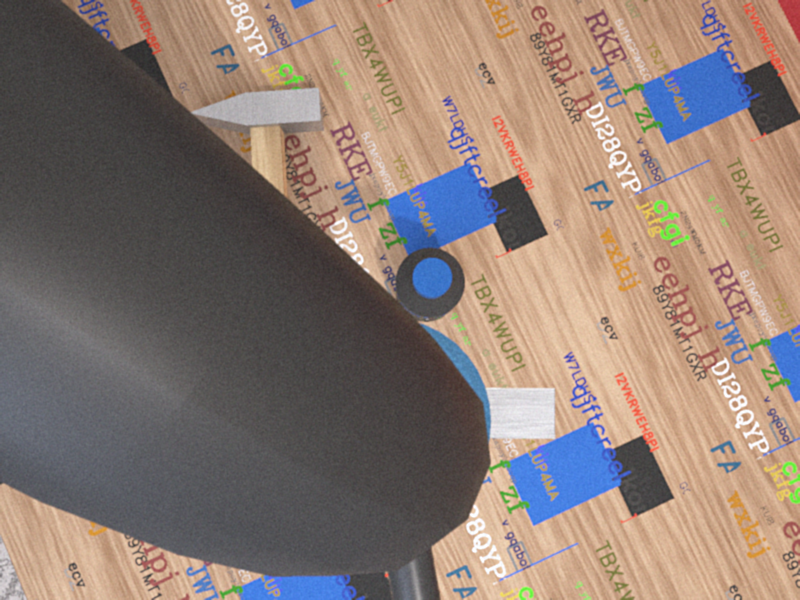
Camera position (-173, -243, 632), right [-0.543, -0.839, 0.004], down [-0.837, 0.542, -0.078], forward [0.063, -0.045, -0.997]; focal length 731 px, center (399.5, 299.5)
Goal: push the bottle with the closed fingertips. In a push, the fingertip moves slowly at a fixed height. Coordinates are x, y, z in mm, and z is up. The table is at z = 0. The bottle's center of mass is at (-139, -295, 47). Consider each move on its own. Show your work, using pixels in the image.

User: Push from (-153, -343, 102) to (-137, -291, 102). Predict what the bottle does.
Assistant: Center of mass: (428, 286)
Path: (498, 259) to (426, 279)
The push is 102 mm up, and the edge of the base is 26 mm past the center of mass.
Tipping takes table friction over about 0.3, and most tables have more.
Answer: It starts to tip over.

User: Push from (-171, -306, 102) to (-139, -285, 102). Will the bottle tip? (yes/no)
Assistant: Center of mass: (428, 286)
Path: (468, 307) to (420, 286)
The push is 102 mm up, and the edge of the base is 26 mm past the center of mass.
Tipping takes table friction over about 0.3, and most tables have more.
Answer: yes
